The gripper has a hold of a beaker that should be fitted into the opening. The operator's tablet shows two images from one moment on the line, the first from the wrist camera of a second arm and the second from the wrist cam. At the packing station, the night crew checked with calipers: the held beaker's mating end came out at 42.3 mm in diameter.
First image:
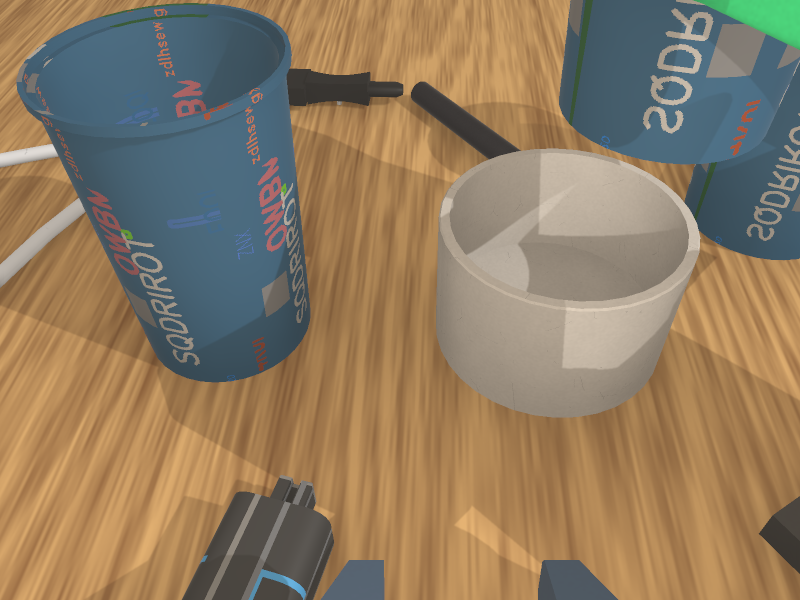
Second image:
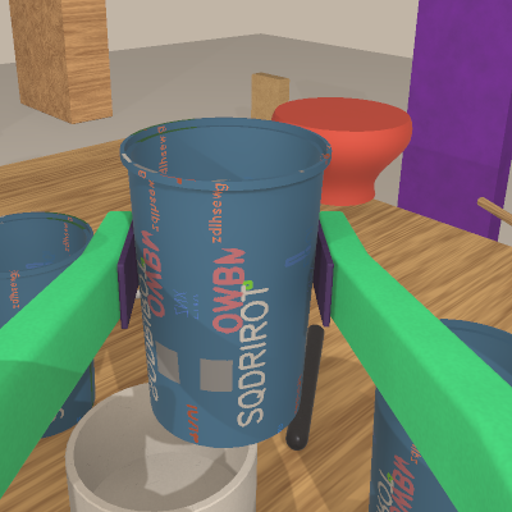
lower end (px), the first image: (660, 107)
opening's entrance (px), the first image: (566, 218)
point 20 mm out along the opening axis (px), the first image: (581, 141)
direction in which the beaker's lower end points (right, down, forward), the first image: [0.02, 0.70, 0.71]
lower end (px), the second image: (226, 393)
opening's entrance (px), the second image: (163, 440)
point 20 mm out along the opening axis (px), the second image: (160, 386)
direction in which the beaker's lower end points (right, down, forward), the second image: [-0.02, 0.93, 0.36]
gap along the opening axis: 2.22 cm
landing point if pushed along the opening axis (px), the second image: (225, 454)
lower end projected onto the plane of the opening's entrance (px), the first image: (636, 193)

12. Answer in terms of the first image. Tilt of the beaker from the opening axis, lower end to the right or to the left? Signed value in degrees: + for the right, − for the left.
0.0

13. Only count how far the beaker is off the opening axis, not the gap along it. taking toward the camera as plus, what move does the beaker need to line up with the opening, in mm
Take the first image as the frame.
+14.5 mm

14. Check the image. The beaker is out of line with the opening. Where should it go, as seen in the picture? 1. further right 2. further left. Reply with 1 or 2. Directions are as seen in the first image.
2

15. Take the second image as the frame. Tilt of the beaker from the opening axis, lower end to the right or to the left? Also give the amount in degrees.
0.0 degrees

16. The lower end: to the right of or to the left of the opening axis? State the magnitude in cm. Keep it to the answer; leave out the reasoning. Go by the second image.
right, 1.86 cm

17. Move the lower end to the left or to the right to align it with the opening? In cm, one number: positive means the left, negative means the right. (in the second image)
1.86
